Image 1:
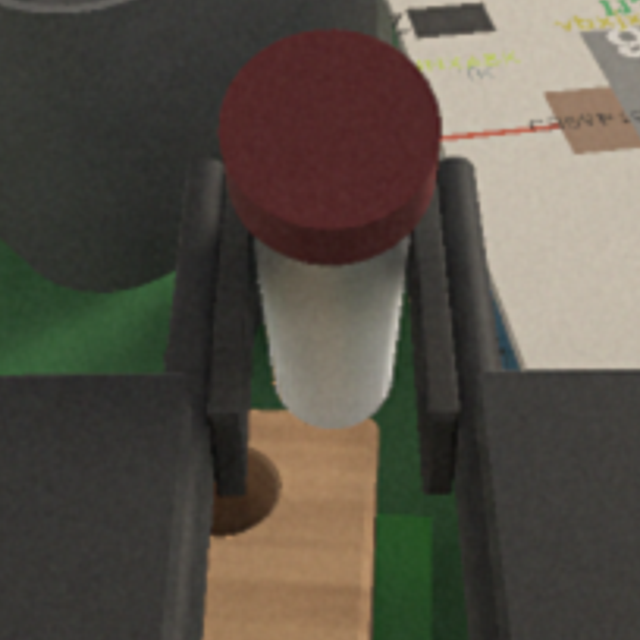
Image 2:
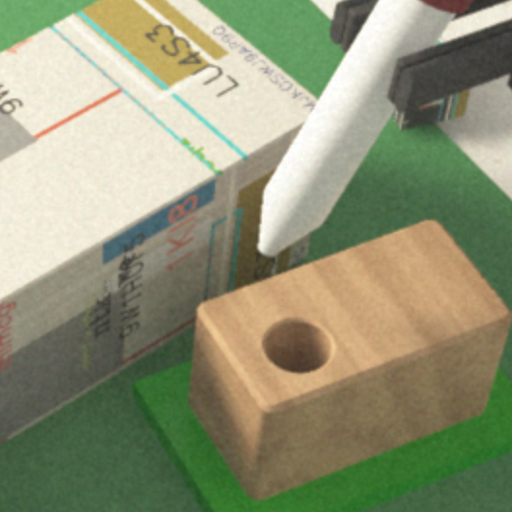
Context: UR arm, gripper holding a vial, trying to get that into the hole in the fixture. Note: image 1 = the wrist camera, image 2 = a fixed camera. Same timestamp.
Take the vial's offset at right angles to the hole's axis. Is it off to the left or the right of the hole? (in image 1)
right
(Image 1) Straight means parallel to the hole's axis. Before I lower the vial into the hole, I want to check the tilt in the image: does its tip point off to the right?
Yes
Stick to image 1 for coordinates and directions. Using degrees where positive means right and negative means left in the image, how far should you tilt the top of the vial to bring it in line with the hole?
2°
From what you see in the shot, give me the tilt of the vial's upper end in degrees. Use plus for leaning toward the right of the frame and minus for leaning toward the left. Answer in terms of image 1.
-2°
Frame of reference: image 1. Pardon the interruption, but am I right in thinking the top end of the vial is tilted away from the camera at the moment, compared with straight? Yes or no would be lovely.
No
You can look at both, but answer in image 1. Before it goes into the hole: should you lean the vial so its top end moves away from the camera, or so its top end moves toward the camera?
away
